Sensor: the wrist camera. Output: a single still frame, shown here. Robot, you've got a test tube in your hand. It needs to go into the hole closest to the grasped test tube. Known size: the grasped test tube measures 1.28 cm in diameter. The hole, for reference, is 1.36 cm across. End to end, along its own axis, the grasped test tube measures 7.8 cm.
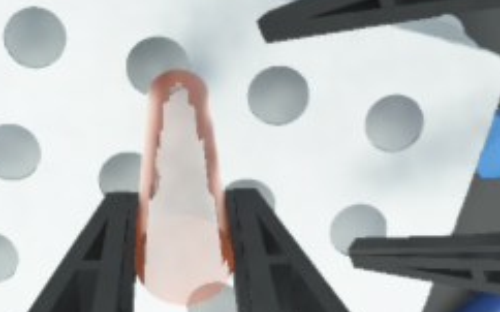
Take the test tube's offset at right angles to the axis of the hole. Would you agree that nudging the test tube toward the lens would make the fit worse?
No
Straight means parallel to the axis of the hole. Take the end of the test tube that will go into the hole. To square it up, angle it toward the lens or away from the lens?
Toward the lens
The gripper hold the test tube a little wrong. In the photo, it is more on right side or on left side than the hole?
Right side
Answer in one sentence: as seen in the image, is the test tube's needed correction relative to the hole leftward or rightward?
Its needed correction is leftward.
